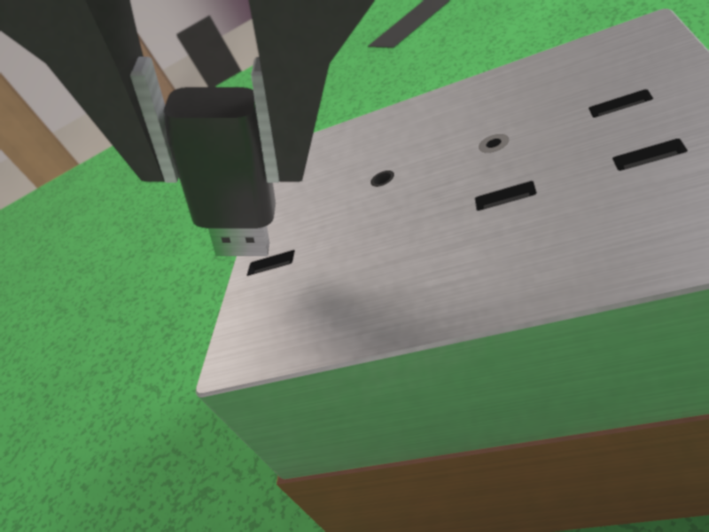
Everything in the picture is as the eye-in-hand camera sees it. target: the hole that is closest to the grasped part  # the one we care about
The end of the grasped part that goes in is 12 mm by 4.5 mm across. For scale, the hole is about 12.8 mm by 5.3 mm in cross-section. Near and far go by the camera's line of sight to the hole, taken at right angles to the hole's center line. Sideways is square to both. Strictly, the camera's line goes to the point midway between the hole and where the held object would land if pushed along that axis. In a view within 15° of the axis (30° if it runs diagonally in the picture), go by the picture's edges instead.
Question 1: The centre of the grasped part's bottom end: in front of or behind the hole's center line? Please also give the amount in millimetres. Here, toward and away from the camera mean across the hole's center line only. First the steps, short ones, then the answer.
Tip at (243, 249), hole at (270, 262)
Gap along the axis ≈ 8.6 mm
Pushed straight in, it lands at (261, 275)
Its miss has a component of 4.7 px toward the viewer
Scale that way ≈ 2.3 px/mm
Offset = 4.7 / 2.3 = 2.0 mm
Final answer: in front, 2.0 mm
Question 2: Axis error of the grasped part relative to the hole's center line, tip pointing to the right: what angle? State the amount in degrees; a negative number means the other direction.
-16
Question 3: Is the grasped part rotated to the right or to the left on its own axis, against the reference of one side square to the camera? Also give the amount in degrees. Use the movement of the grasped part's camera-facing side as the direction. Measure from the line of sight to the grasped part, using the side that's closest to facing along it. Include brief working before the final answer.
Across its tip, its midline runs from (216, 249) to (269, 249)
Square to the camera, that would run from (216, 255) to (268, 244)
So it's rolled about 16° to the left
Final answer: left, 16 degrees
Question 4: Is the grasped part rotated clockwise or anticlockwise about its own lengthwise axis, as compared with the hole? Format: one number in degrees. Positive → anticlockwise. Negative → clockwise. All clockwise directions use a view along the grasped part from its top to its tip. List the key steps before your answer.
Across its tip, its midline runs from (216, 249) to (269, 249)
Matched to the hole, that would run from (217, 248) to (269, 250)
So it's rolled about 2° anticlockwise
Final answer: 2
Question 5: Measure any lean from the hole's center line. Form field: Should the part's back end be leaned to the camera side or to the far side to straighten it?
The back end should be leaned 19° to the far side.
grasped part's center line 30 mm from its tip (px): (219, 145)
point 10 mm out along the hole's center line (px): (250, 233)
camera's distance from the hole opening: 14.3 cm
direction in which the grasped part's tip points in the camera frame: [0.00, 0.64, 0.77]
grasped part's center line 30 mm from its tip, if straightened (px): (166, 143)
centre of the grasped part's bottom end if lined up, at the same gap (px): (252, 237)
